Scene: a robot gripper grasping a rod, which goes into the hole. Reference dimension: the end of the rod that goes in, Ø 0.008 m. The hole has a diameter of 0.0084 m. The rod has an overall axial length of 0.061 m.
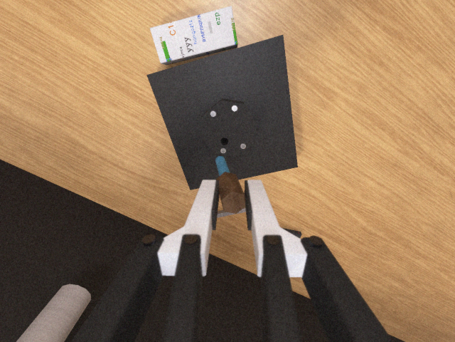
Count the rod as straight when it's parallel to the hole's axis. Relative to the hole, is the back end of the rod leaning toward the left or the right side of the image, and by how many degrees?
Toward the right side, 11 degrees
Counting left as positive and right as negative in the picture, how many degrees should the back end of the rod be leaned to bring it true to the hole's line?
11°
